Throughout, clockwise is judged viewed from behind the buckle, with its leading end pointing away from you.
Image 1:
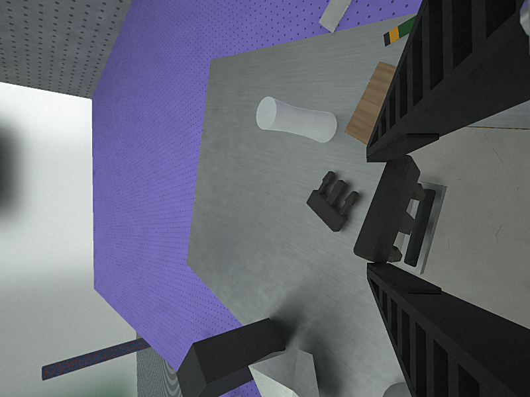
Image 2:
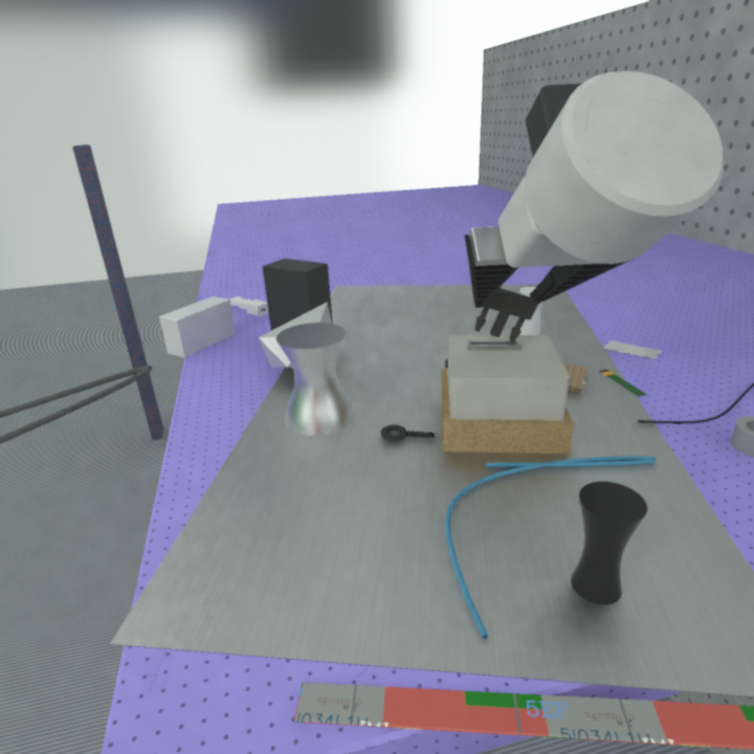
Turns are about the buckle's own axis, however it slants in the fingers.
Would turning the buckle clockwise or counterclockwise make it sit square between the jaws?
Counterclockwise

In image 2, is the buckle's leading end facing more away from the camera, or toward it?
Away

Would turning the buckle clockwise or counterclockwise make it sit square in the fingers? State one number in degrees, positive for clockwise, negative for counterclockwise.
-16.2
